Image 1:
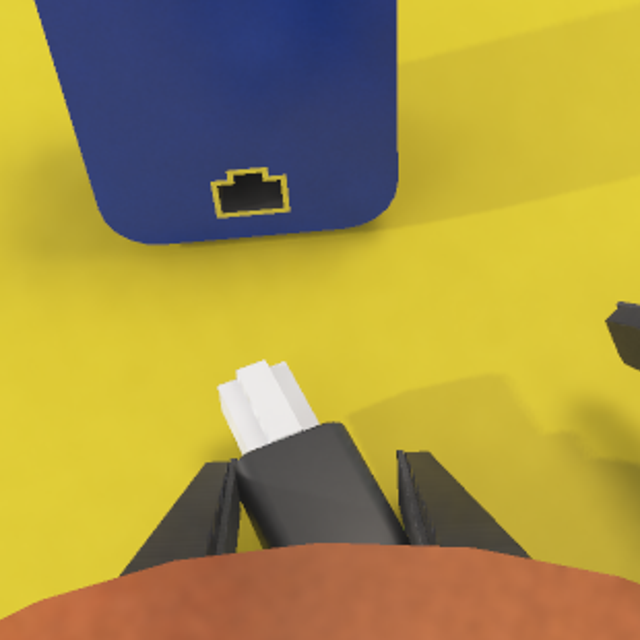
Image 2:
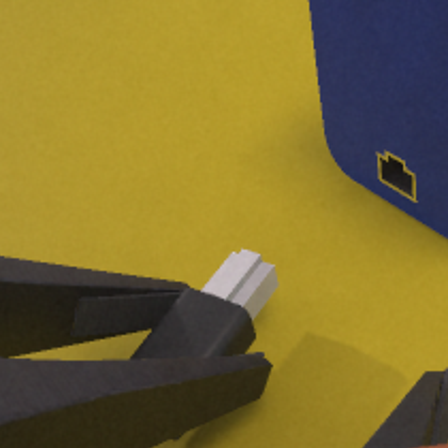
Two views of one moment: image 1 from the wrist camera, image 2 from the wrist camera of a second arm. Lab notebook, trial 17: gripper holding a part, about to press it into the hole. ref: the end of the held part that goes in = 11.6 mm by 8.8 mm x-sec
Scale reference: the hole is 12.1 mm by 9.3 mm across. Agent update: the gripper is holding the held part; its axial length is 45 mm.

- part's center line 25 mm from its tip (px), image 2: (196, 344)
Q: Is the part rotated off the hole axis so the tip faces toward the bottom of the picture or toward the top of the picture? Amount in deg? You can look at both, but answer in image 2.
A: up, 16°
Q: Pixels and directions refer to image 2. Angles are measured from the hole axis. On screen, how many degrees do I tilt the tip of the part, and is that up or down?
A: 16°, down
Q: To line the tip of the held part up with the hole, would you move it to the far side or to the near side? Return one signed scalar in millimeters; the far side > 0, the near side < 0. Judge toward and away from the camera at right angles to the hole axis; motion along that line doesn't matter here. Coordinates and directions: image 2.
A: -0.5
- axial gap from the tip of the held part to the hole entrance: 45.2 mm
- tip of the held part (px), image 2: (256, 267)
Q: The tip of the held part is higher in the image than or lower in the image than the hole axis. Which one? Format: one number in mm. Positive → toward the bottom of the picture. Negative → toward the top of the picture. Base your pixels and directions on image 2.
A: 0.6
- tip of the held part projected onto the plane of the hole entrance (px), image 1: (251, 199)
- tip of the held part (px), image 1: (252, 385)
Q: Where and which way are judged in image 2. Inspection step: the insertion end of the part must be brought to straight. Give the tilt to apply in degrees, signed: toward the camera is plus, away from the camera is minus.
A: 14°
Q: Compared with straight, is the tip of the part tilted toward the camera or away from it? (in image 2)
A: The tip is tilted 14° away from the camera.
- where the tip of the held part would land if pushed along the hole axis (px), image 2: (396, 179)
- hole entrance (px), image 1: (250, 196)
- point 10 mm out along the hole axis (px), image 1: (251, 232)
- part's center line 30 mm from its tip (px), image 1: (330, 537)
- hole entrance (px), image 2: (396, 177)
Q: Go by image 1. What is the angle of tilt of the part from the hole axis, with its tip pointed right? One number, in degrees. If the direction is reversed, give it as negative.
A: -21
